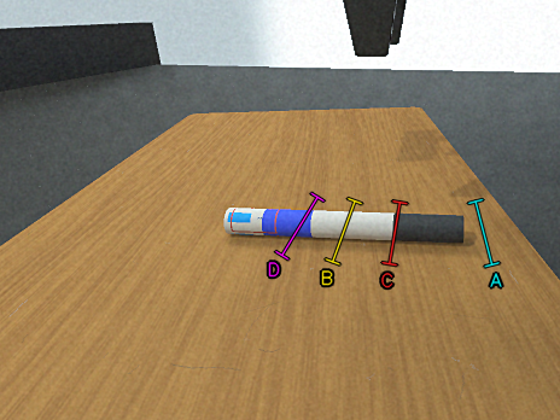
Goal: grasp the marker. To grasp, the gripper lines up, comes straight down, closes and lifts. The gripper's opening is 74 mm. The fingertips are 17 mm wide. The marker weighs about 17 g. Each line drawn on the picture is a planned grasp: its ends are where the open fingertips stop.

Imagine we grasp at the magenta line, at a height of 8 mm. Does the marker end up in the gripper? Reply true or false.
true
